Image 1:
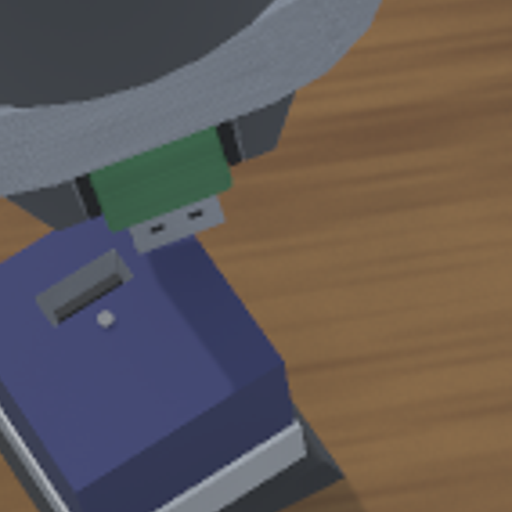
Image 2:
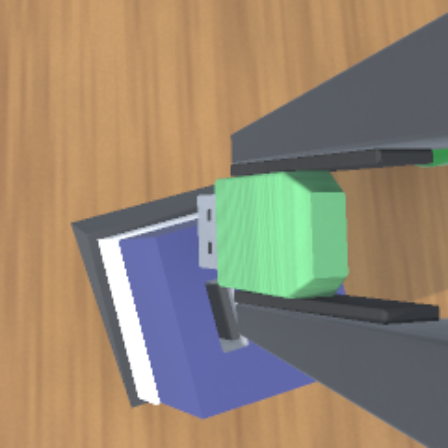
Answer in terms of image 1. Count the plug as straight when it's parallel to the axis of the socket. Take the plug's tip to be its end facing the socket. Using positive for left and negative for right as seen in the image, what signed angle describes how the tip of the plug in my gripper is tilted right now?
-2.7°
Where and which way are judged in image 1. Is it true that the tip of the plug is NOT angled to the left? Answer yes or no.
yes
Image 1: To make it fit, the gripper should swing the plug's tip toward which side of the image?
Left
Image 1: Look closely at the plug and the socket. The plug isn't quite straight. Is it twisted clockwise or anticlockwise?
clockwise
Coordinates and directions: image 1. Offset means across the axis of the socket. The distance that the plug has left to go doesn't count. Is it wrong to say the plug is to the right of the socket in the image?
No
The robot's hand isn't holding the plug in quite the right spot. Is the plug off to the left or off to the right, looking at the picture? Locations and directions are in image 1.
It's off to the right.
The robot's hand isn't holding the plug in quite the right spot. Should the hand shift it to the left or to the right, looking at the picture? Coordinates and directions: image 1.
It should shift it to the left.
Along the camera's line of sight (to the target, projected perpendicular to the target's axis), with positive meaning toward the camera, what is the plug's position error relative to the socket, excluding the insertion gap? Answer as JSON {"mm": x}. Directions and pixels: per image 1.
{"mm": -4.7}
